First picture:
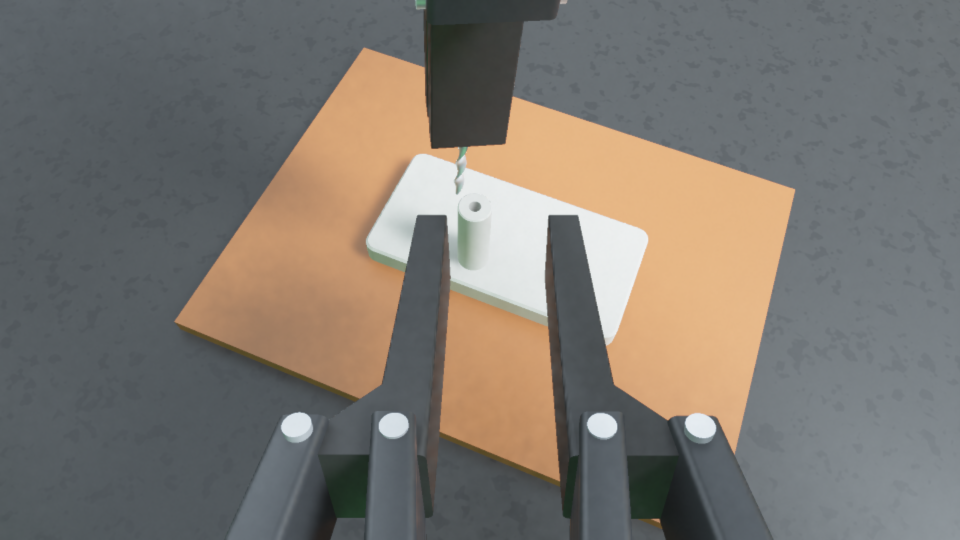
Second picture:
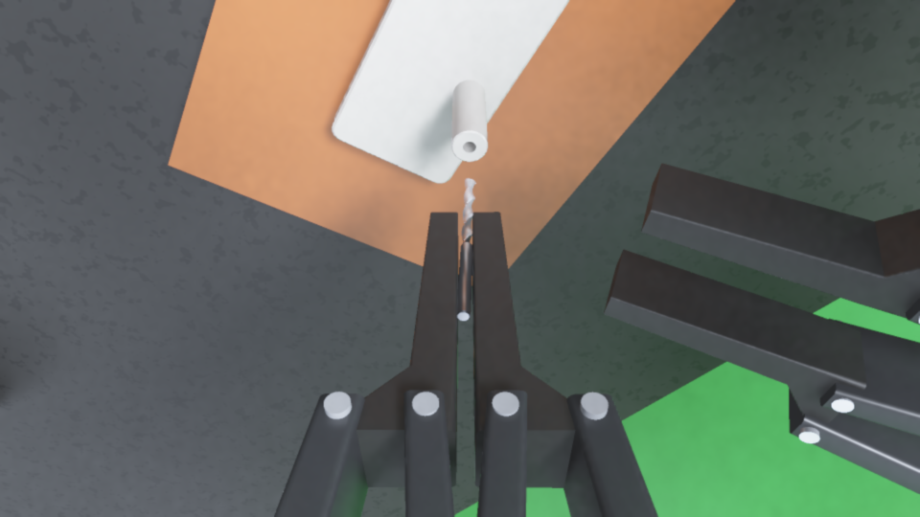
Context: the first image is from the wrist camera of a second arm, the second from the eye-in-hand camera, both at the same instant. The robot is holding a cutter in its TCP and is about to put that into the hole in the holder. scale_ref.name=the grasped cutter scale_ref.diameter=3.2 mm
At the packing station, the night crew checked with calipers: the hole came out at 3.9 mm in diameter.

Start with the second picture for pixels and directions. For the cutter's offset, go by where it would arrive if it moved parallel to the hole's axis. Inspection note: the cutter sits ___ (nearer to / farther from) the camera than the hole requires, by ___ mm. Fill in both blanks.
Farther from, 5.3 mm
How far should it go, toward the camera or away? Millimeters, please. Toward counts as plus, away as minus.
+5.3 mm
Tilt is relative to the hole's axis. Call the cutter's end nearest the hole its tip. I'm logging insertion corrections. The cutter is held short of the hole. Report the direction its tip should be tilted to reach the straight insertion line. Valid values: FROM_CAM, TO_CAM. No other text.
TO_CAM
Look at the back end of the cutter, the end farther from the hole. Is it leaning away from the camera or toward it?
Toward it
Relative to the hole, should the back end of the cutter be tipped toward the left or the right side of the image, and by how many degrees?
Toward the right side, 2 degrees
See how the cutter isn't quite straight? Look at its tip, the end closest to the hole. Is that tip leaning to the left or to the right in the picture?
Right
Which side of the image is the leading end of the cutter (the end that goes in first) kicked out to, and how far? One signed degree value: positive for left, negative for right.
-2°
